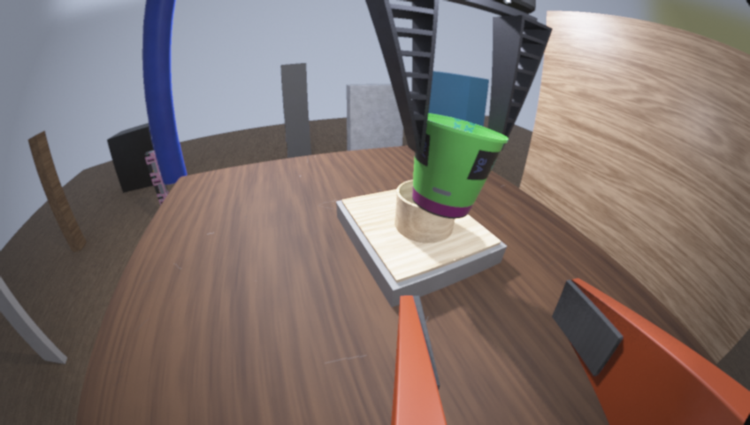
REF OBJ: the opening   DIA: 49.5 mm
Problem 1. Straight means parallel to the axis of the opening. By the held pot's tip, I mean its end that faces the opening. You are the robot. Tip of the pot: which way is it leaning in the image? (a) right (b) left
b
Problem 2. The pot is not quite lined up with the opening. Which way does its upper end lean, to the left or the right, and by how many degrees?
To the right, 6.8°
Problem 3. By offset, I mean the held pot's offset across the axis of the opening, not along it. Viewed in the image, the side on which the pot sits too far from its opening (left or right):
Right
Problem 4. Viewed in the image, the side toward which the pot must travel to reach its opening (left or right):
Left
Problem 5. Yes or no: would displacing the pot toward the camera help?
No
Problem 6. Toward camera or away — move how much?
22.7 mm away from the camera.
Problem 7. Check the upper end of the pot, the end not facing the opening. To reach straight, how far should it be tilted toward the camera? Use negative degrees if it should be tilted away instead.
5.2°
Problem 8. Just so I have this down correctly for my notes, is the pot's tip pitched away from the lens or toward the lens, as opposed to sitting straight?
Toward
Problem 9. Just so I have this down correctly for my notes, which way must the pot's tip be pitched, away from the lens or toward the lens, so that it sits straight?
Away
